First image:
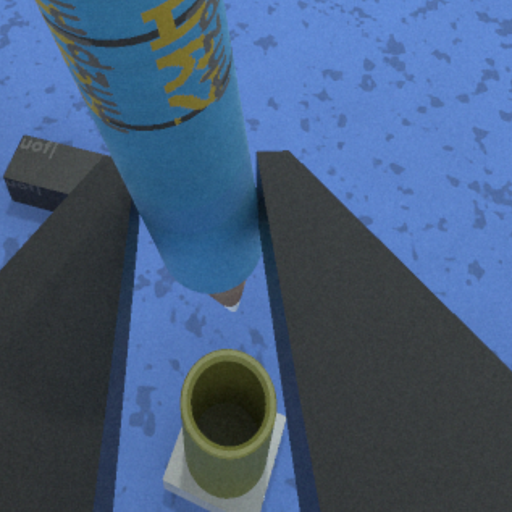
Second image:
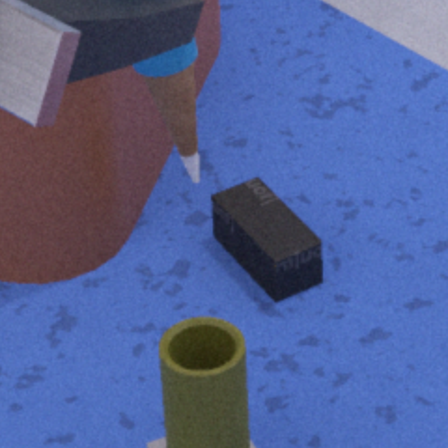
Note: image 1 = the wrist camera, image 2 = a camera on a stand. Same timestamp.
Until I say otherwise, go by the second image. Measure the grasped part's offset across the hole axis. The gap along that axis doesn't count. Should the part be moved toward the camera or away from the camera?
toward the camera
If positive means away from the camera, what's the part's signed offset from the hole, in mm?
+0.7 mm
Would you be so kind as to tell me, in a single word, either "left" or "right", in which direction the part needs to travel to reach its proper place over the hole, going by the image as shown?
left
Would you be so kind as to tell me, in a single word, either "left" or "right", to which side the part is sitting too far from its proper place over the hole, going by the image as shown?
right
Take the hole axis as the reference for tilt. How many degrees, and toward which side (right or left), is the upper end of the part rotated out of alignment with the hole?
8° to the left
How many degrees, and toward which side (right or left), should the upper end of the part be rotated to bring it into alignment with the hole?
8° to the right
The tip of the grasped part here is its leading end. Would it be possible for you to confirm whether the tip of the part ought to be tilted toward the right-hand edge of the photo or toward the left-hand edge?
It ought to be tilted toward the left-hand edge.
